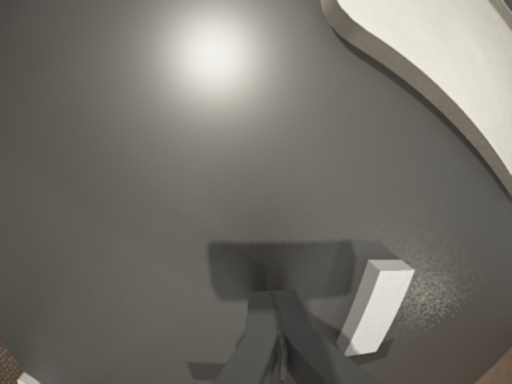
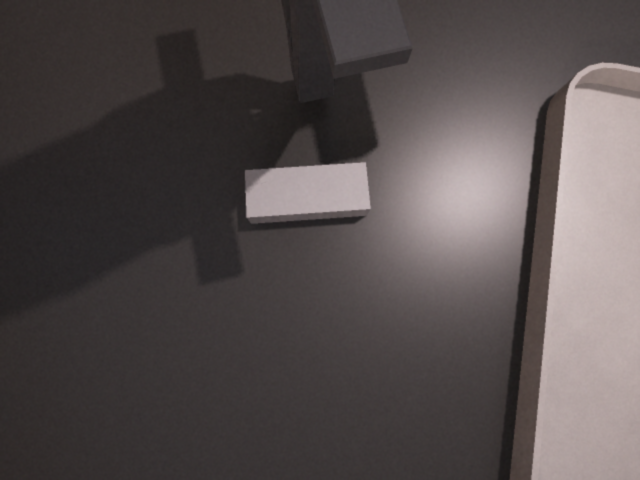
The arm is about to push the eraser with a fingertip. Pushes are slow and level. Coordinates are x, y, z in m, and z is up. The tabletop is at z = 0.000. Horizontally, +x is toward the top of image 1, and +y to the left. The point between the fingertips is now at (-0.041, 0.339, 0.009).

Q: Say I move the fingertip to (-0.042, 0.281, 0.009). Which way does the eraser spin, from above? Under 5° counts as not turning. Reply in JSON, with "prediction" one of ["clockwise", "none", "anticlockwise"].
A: {"prediction": "clockwise"}

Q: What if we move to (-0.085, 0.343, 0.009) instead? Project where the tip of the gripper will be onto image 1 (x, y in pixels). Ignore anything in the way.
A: (262, 362)
